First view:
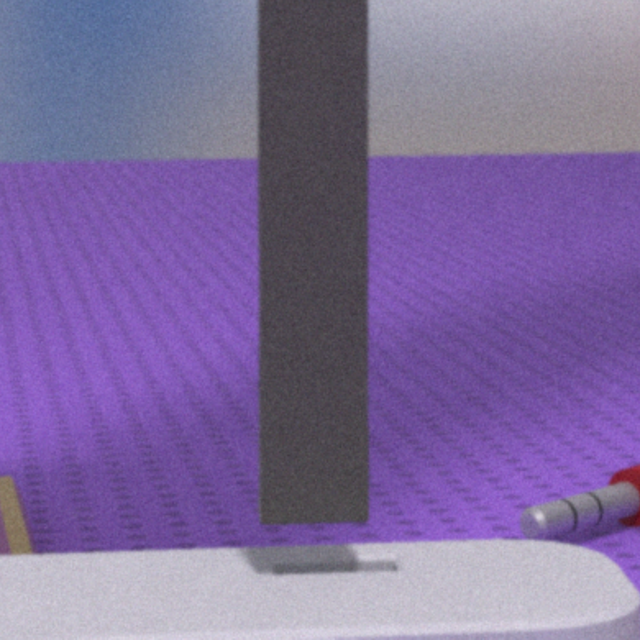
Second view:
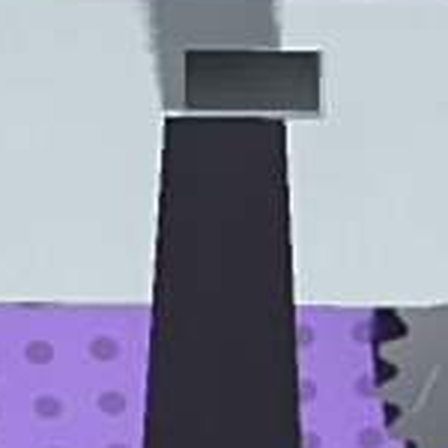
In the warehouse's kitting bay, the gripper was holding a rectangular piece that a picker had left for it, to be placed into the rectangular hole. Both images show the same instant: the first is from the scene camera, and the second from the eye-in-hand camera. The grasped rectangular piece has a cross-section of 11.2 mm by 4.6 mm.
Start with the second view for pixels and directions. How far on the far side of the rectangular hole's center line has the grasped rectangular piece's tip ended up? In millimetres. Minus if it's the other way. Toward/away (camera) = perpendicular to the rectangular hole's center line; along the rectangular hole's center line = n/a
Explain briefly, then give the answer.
The second view: leading end at [224, 138], rectangular hole at [252, 83]
The first view: leading end at [313, 519], rectangular hole at [336, 564]
Let g be the gap along the axis, d the offset away from the second view's camera, and s the offset to the right in the second view
s ≈ -2.7 mm
In the second view it looks 4.9 mm out along the axis: 0.42 g + 0.91 d + 0.02 s = 4.9
In the first view it looks 4.6 mm out along the axis: 0.97 g - 0.24 d + 0.02 s = 4.6
Solving: g = 5.5 mm, d = 2.9 mm
Final answer: 2.9

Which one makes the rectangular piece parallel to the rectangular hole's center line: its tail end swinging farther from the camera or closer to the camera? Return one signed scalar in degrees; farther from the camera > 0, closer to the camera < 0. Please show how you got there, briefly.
If it were straight, the rectangular piece would be seen about 26° from end-on
It's seen about 26° from end-on
Its tail end leans 26 - 26 = 0°
Final answer: 0
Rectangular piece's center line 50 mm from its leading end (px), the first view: [312, 39]
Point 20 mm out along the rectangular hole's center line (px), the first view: [336, 375]
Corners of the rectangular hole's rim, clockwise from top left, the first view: [274, 559], [393, 555], [399, 569], [277, 573]
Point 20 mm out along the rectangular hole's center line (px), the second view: [254, 182]
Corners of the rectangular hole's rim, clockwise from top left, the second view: [185, 51], [321, 53], [319, 114], [185, 112]
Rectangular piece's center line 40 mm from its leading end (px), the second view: [222, 375]
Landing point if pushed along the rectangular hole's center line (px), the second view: [224, 112]
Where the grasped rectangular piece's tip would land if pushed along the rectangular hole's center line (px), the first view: [313, 572]
